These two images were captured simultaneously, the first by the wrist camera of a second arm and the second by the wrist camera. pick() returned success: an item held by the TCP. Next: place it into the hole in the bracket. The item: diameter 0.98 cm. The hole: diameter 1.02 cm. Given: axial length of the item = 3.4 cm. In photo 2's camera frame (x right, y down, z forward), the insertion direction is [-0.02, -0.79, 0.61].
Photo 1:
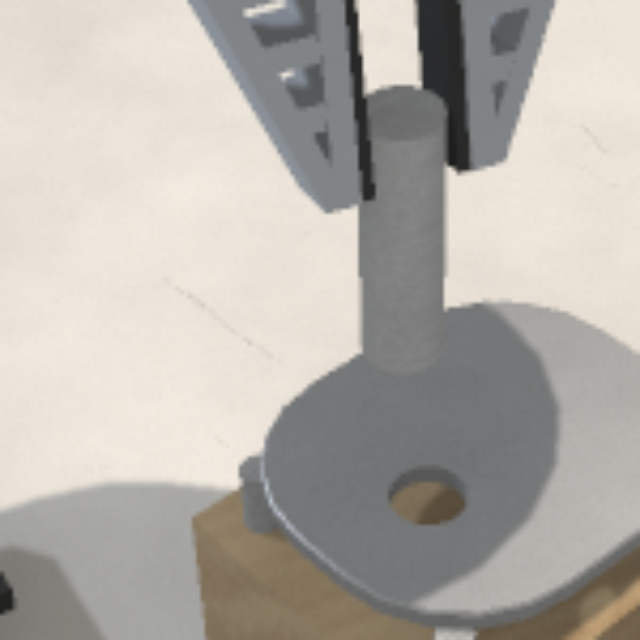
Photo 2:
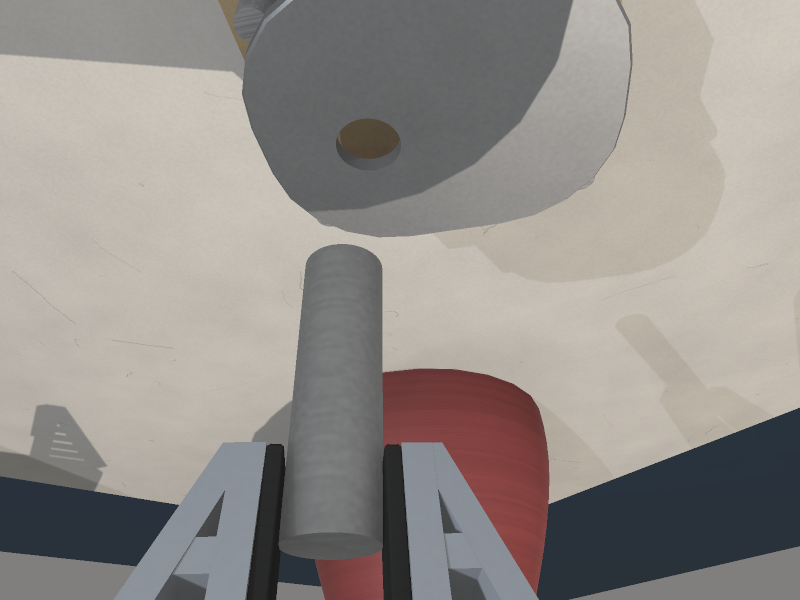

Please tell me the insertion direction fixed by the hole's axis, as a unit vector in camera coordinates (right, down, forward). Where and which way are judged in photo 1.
[0.01, 0.69, 0.72]
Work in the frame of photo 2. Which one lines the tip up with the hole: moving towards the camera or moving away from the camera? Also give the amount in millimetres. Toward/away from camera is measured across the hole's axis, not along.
Away, 1 mm
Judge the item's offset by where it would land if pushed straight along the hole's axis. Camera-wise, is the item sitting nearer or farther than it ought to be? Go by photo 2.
nearer
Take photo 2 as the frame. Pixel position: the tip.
(344, 269)
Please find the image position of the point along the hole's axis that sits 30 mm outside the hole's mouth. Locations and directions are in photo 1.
(429, 321)
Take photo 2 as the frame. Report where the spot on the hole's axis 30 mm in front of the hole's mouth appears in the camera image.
(365, 299)
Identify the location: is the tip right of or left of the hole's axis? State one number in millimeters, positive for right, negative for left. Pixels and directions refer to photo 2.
-3
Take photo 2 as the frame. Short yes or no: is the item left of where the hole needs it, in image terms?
Yes
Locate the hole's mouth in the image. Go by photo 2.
(368, 145)
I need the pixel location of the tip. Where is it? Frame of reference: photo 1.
(402, 344)
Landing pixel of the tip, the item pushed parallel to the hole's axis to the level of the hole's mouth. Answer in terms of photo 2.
(350, 137)
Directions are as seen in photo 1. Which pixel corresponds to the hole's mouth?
(428, 495)
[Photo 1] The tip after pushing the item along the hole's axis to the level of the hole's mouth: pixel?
(403, 496)
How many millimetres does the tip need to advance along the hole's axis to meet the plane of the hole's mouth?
26 mm
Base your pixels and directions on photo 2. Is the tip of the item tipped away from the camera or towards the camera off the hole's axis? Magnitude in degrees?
0.0°
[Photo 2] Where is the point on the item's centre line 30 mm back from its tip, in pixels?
(332, 507)
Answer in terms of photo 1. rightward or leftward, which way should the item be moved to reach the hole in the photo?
rightward
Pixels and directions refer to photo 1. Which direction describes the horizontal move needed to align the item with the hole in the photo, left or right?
Right
